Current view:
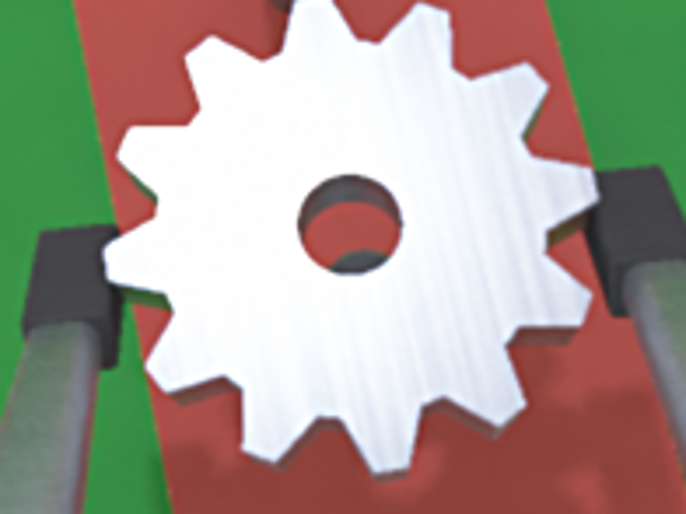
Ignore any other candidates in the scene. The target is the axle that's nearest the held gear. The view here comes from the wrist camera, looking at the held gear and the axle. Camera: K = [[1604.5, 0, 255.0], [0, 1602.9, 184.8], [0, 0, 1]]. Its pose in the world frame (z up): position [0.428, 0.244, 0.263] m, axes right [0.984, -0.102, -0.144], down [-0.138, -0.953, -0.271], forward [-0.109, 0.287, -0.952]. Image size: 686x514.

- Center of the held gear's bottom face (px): [352, 251]
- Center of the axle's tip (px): [363, 290]
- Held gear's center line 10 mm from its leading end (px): [350, 231]
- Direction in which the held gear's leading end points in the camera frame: [0.08, 0.27, 0.96]

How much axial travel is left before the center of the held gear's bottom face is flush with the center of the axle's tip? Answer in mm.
Hard to tell from nearly end-on: roughly 0 to 22 mm. A side view would help.
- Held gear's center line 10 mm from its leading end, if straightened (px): [345, 231]
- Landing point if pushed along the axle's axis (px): [364, 285]
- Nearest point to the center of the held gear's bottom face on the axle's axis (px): [351, 257]

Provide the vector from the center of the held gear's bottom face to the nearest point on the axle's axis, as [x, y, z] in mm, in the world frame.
[-0.3, -0.7, 0.0]

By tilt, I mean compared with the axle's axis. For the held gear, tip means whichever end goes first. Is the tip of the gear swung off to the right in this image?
No.

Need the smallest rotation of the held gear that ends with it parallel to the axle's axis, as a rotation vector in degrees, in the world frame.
[0, -3, 0]

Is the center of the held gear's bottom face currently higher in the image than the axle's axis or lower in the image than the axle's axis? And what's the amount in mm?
1 mm higher
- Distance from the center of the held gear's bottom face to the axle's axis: 1 mm
